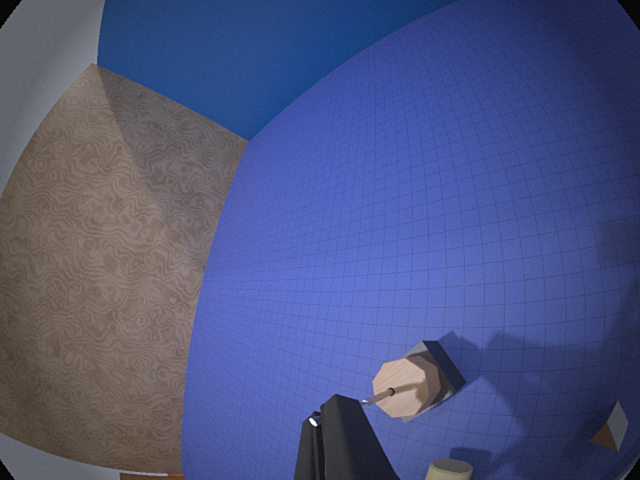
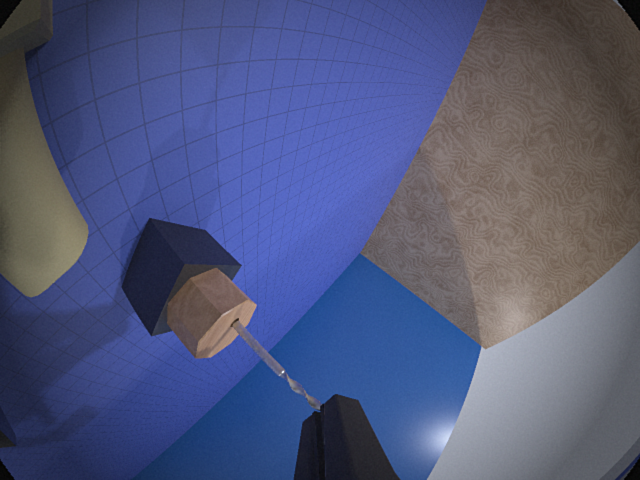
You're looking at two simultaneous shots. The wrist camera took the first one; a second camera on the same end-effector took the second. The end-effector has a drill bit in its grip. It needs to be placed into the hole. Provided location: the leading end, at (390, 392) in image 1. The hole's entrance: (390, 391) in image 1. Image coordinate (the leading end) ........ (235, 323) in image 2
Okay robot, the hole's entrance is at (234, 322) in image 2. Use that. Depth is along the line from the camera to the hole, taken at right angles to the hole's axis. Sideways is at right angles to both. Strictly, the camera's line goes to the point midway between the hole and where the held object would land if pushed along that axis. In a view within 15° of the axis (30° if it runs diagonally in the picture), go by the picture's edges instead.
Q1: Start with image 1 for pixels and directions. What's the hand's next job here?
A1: Tilt the drill bit's back end 4 deg up in the image and 3 deg away from the camera, pivoting on its leading end. Then push it straight in.
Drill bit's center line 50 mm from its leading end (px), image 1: (323, 419)
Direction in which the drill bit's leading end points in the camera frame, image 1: [0.66, 0.31, 0.69]
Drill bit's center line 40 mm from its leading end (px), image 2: (315, 404)
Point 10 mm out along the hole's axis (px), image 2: (254, 341)
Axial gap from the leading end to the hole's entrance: 0.03 cm
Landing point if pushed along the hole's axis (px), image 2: (234, 322)
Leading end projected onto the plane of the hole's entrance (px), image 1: (390, 391)
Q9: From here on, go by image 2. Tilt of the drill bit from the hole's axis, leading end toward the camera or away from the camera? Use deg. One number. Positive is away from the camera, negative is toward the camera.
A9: 3
